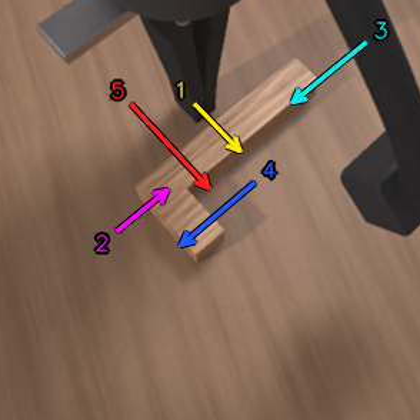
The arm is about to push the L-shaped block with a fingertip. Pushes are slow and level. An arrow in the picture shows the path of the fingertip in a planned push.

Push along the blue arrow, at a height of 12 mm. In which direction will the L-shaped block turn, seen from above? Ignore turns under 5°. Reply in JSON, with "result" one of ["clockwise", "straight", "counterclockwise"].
{"result": "clockwise"}
